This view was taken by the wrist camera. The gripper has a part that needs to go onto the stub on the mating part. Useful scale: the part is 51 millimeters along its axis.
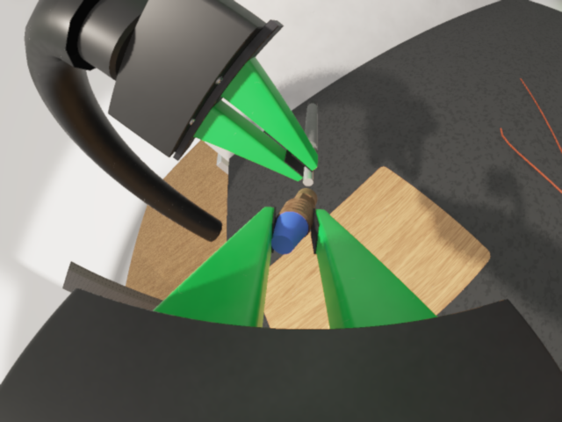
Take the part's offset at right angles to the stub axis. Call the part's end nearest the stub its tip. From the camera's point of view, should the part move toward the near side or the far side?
Toward the far side.
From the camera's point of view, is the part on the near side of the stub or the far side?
The near side.
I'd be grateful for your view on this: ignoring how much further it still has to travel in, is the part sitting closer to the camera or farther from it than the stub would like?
closer
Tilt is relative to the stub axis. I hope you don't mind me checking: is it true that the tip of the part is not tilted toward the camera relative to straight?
Yes
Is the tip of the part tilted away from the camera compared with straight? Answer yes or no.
yes
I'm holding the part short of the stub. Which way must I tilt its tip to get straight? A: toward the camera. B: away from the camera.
A
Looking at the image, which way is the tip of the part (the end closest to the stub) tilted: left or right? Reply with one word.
right
